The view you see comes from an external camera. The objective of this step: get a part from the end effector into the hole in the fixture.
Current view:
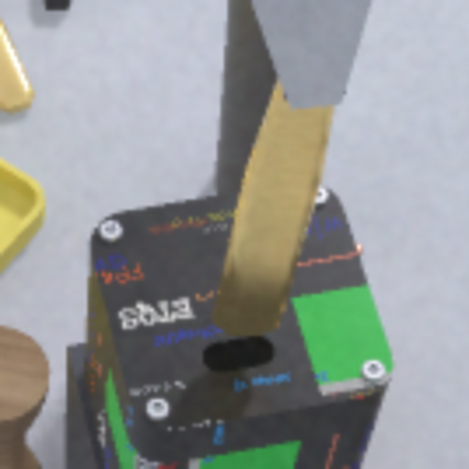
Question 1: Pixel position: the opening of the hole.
[238, 354]
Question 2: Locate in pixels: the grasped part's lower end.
[243, 328]
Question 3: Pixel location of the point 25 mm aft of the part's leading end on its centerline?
[261, 261]
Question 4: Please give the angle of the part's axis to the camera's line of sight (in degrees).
34
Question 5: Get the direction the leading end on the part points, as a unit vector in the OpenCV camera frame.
[-0.03, 0.43, 0.90]
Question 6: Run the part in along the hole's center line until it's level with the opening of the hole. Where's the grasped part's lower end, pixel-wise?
[240, 346]
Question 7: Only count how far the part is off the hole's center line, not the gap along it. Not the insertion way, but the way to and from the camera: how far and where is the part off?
2.1 mm too far from the camera
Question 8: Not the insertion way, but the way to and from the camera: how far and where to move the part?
2.1 mm closer to the camera
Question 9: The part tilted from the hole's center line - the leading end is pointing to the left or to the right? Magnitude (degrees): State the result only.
3° left
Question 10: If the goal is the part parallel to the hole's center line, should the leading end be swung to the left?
No
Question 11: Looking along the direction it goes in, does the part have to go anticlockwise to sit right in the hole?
Yes
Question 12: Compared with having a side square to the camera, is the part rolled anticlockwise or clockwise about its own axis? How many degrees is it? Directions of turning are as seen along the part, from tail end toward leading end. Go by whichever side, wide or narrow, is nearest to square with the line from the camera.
15° anticlockwise
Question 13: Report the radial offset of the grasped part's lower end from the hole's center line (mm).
2.1
